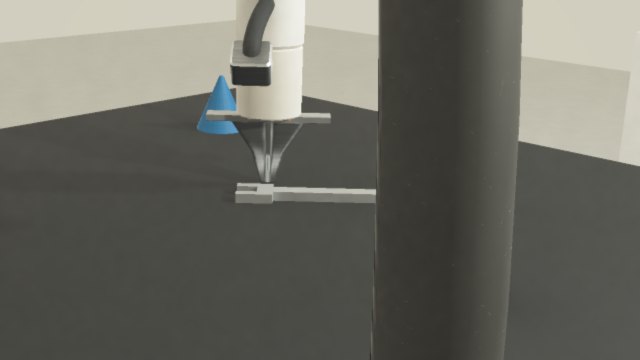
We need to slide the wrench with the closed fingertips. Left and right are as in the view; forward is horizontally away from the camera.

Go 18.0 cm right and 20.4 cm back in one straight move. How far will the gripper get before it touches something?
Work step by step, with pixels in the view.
Path of the gripper's tip: [267, 181] to [516, 278]
Height above the table: 0.4 cm to 0.4 cm
After 3.1 cm, a finger hits the wrench at [293, 187].
Answer: About 3.1 cm
